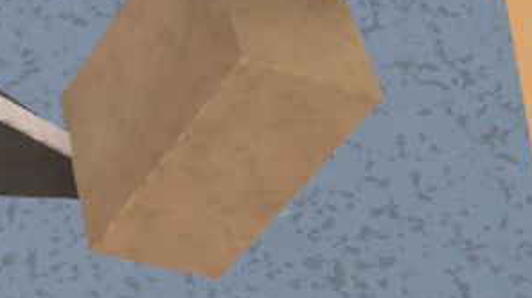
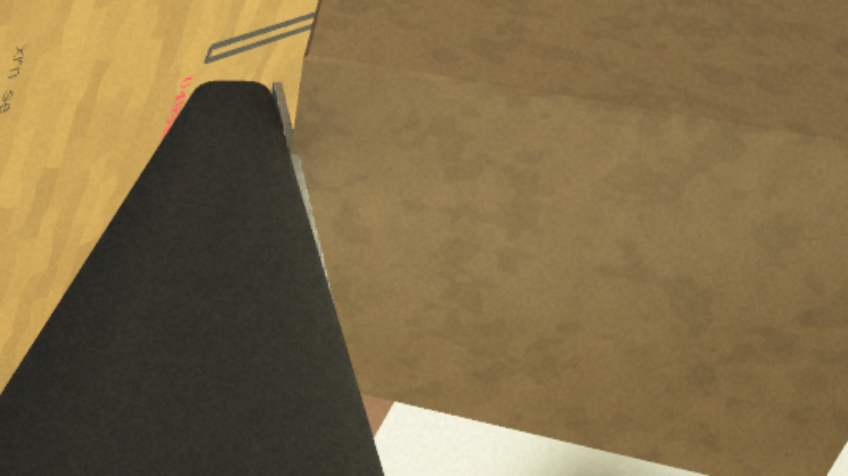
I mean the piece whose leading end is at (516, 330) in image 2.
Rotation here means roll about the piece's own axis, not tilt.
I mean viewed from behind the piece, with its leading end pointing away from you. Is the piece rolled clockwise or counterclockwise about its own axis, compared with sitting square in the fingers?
Clockwise

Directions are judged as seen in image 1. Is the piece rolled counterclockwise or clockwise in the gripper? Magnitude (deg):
Counterclockwise, 16 degrees

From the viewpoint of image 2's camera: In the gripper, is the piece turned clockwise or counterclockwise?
Clockwise
